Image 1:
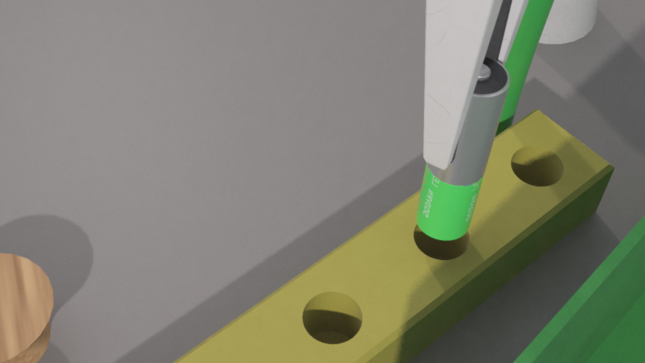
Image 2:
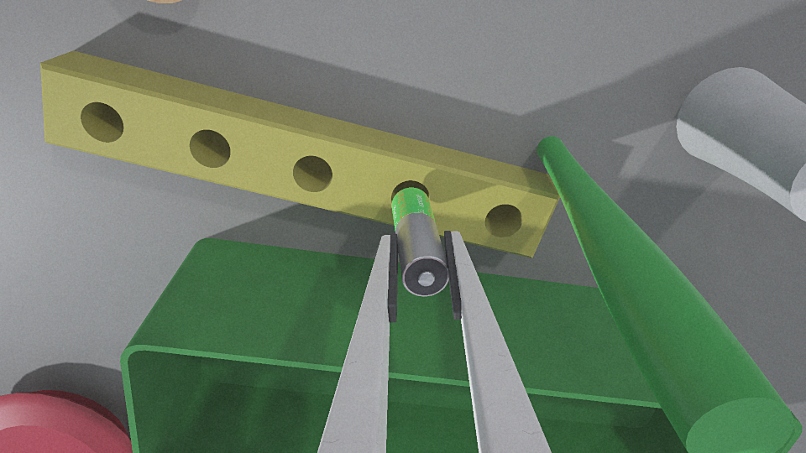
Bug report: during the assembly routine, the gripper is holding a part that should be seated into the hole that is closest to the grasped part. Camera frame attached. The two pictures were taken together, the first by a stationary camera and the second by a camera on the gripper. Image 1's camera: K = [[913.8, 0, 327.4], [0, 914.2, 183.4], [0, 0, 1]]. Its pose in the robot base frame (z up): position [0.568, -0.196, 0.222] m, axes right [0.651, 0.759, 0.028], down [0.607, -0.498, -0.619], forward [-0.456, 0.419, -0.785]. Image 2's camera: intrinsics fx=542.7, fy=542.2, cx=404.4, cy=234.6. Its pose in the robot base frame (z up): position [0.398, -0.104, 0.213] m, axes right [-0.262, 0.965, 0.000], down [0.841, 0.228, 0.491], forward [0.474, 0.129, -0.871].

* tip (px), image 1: (442,220)
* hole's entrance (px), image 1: (441,236)
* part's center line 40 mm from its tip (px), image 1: (470,107)
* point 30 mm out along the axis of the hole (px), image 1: (457,165)
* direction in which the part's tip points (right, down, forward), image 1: [-0.07, 0.67, 0.74]
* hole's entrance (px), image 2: (410,198)
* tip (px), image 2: (410,204)
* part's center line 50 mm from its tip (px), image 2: (426,277)
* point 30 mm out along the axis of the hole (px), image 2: (411,236)
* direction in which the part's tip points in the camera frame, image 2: [-0.08, -0.48, 0.87]
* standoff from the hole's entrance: 7.0 mm
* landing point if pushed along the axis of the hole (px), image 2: (410,196)
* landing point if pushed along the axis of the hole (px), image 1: (439,235)
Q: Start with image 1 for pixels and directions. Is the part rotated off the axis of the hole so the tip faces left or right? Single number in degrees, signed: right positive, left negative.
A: -1.1
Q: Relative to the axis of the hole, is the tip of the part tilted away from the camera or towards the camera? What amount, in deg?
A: towards, 4.6°
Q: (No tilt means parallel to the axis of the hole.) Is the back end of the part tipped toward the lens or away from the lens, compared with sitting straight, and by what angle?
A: Away from the lens, 4.6°
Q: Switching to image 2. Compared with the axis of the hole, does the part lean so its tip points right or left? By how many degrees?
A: left, 4.8°
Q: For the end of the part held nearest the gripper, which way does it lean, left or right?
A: right
